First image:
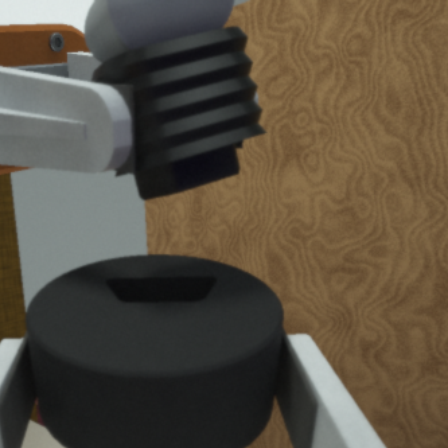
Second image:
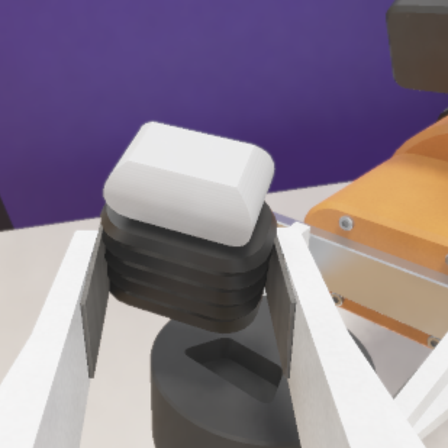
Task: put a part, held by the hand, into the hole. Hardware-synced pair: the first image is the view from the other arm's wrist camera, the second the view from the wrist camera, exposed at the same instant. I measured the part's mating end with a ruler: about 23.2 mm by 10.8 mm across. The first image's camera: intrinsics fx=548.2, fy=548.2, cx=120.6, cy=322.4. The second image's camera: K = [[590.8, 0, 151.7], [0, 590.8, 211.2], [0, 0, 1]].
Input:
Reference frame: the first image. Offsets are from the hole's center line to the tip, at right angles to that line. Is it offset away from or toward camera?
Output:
Away
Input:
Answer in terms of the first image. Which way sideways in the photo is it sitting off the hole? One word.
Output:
right
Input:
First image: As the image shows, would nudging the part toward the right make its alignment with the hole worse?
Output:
Yes
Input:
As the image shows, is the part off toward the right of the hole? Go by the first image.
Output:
Yes
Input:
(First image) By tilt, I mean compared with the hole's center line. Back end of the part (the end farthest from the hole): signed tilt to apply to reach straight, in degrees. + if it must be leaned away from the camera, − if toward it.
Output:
-12°
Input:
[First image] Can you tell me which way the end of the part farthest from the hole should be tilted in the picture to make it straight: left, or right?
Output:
Right
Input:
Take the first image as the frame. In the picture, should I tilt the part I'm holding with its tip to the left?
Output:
Yes
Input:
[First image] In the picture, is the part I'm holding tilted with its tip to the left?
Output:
No
